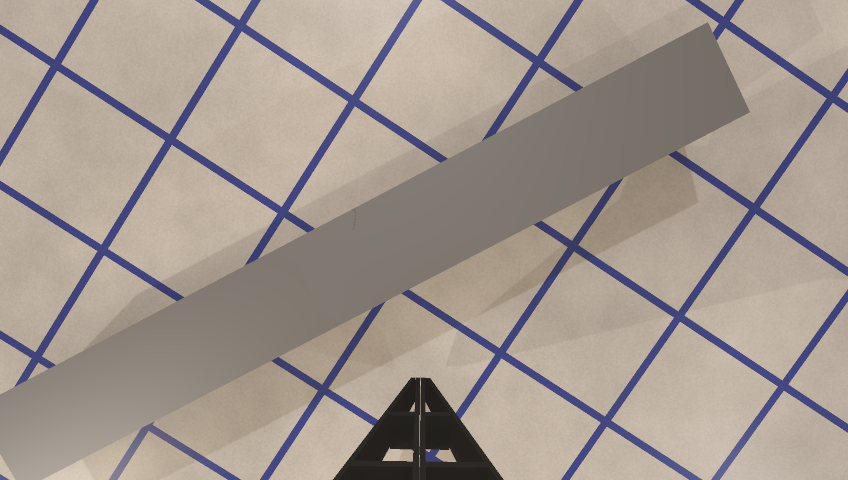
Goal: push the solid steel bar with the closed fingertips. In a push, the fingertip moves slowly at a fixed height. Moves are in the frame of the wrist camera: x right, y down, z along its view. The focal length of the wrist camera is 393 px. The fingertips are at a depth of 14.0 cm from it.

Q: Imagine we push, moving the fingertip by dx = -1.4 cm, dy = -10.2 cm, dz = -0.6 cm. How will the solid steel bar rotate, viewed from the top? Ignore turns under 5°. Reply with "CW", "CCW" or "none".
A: CCW

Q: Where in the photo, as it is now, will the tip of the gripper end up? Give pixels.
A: [379, 96]

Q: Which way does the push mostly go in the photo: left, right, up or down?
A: up

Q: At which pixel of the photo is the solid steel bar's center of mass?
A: [362, 258]
